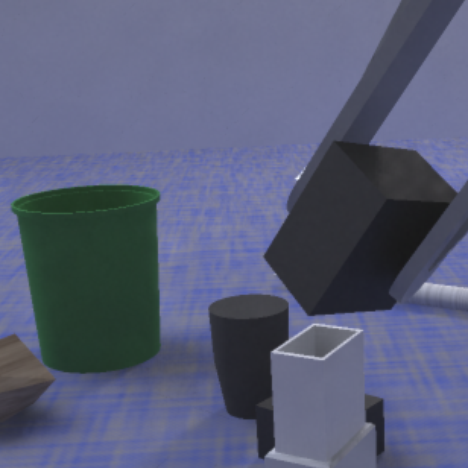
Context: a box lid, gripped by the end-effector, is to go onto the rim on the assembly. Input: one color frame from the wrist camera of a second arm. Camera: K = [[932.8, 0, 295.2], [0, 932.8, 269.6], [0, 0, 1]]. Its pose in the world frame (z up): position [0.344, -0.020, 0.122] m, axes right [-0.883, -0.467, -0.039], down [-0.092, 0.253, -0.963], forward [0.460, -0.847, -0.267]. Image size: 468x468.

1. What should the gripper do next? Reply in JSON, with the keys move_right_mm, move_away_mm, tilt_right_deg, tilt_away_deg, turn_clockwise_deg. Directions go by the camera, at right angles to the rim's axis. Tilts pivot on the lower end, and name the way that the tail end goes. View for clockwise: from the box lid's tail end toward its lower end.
{"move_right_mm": -2.2, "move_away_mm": 3.2, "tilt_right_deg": -30, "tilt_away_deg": 18, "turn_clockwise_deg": -21}
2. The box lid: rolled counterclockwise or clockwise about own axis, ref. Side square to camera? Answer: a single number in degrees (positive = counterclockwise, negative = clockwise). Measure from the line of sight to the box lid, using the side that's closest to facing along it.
-33
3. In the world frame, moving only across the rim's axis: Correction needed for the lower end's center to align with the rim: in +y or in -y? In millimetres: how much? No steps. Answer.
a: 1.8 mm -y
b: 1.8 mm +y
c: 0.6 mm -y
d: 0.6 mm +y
a
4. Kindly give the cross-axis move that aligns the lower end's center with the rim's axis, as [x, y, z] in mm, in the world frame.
[3.4, -1.8, 0.0]
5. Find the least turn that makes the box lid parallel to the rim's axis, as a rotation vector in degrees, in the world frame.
[0, 35, 0]
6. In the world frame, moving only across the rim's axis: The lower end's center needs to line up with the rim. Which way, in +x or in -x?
+x
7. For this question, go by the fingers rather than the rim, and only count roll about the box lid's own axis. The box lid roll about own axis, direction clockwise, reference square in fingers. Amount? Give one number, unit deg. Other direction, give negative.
21
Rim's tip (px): [318, 340]
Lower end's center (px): [327, 284]
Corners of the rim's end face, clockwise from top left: [270, 352], [313, 323], [363, 329], [323, 360]
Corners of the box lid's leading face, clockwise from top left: [262, 257], [345, 256], [390, 310], [307, 317]
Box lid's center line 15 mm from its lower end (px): [366, 226]
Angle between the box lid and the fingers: 5 degrees
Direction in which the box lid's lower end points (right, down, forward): [-0.47, 0.74, 0.49]
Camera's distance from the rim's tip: 18.8 cm
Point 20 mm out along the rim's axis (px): [315, 244]
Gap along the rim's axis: 12.6 mm
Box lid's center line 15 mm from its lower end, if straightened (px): [325, 209]
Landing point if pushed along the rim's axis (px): [329, 345]
